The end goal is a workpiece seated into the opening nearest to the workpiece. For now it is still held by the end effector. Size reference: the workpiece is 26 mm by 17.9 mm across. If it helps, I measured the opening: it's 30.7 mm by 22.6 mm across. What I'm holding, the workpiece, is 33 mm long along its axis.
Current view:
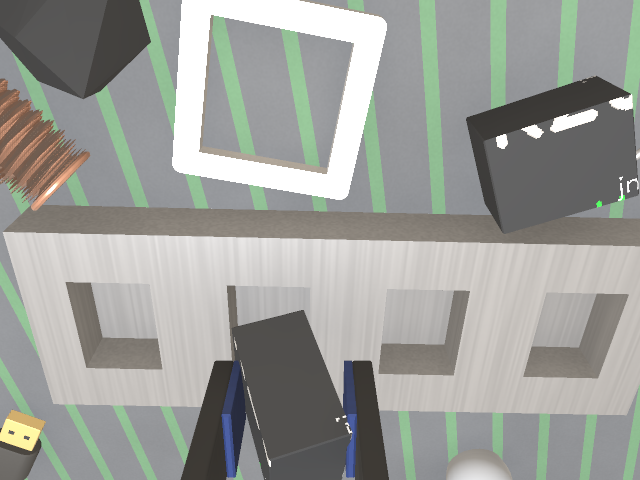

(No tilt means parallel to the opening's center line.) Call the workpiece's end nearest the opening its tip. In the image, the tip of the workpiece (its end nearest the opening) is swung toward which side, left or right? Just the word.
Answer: left

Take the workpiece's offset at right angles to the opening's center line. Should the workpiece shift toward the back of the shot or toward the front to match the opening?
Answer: Toward the back

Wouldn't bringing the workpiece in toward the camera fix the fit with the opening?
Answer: No

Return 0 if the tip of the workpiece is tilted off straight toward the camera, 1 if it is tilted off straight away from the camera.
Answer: 0

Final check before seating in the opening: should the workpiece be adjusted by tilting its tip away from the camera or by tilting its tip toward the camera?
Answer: It should be adjusted by tilting its tip 16° away from the camera.
